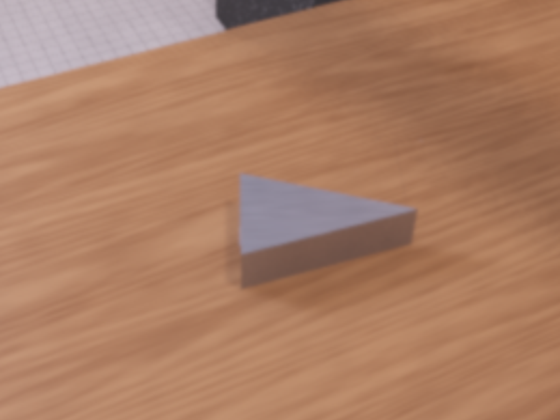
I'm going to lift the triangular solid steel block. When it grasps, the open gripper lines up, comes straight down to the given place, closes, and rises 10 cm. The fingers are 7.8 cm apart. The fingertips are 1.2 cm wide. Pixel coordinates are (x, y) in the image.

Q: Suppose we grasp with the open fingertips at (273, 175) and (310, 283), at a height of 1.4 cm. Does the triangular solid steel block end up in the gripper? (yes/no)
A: yes
